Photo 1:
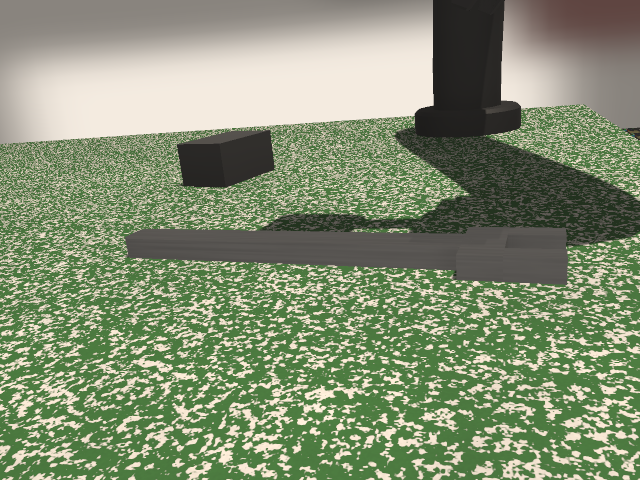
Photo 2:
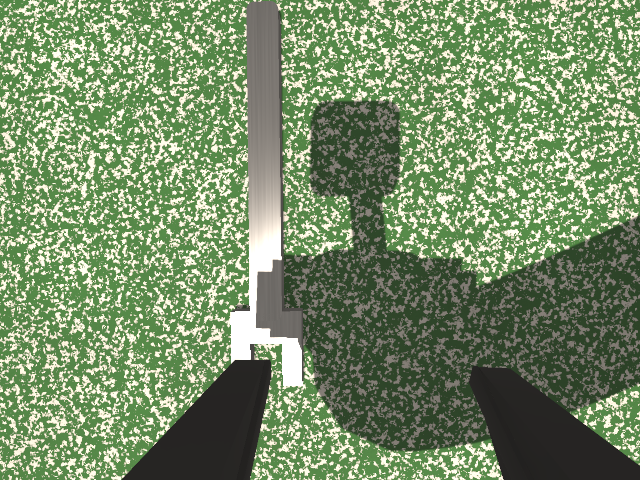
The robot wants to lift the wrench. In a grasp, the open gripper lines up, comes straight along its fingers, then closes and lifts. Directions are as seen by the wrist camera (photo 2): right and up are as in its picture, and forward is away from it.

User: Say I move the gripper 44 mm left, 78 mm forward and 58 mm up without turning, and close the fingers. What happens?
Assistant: It's held firmly, and lifts cleanly.

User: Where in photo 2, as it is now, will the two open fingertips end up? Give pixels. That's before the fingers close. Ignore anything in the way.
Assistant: (196, 178) and (300, 180)

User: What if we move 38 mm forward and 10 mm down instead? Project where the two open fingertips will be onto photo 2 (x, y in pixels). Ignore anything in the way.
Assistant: (285, 358) and (423, 362)

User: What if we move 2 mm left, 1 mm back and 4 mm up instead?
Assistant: (262, 354) and (463, 360)
